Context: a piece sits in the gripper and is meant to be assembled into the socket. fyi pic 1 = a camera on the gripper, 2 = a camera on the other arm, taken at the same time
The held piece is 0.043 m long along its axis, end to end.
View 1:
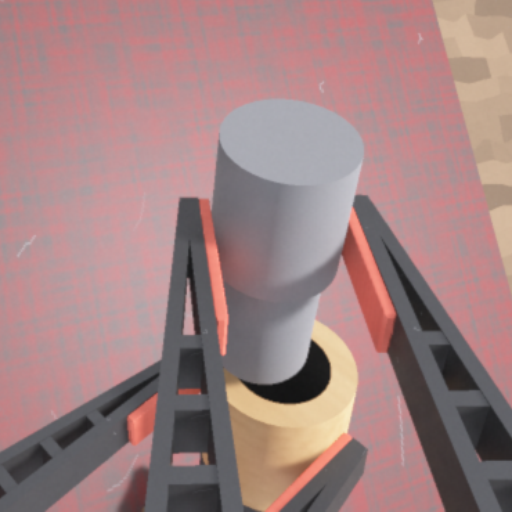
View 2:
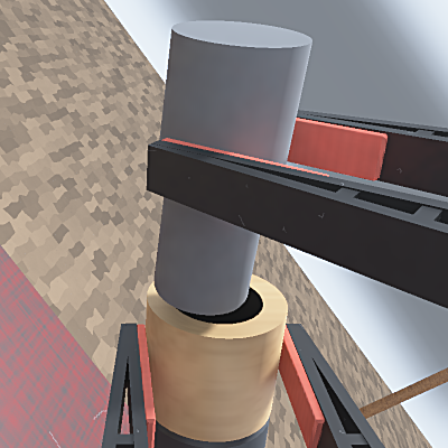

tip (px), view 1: (257, 344)
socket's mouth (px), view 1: (281, 363)
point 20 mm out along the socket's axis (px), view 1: (294, 274)
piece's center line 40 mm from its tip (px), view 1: (288, 155)
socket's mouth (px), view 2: (216, 298)
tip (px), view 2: (199, 289)
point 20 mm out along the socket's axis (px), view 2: (227, 194)
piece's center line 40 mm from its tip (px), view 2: (237, 53)
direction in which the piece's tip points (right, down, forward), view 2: [-0.05, 0.87, 0.49]
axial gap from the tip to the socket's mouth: 3 mm
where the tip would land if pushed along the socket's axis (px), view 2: (198, 305)
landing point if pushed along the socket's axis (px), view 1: (256, 358)
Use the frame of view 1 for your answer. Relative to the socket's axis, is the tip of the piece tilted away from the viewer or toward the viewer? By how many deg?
away, 3 degrees
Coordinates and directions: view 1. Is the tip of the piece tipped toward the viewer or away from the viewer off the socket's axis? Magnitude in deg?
away, 3 degrees
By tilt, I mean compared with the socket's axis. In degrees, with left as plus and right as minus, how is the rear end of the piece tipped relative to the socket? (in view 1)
-2°
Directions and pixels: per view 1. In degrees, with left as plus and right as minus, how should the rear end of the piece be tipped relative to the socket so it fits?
+2°
